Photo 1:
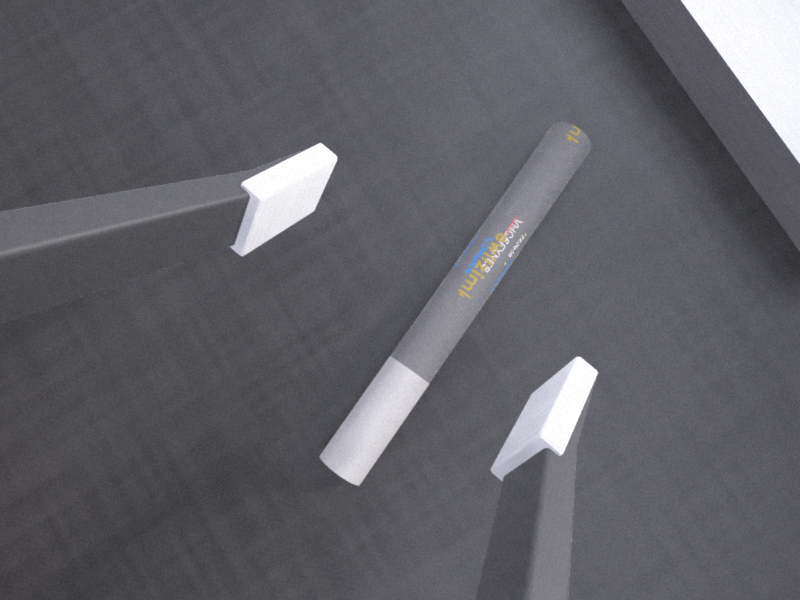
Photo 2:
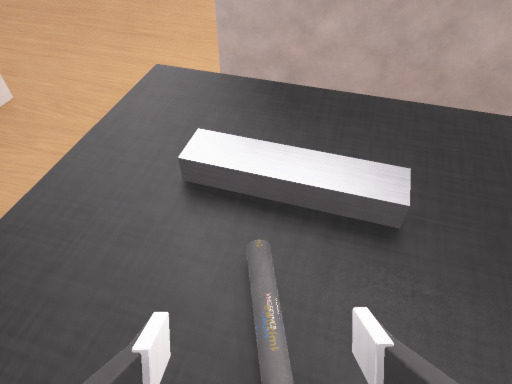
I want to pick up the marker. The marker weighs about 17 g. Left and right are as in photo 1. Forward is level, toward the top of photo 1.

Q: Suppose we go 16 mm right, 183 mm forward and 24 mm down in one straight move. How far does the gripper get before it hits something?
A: All the way
